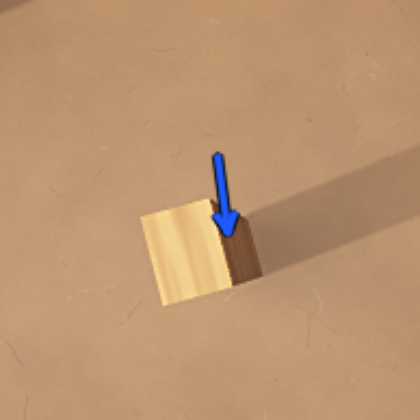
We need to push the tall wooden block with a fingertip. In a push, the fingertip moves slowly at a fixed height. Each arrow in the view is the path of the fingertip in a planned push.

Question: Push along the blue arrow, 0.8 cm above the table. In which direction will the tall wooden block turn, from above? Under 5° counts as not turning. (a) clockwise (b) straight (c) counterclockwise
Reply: b
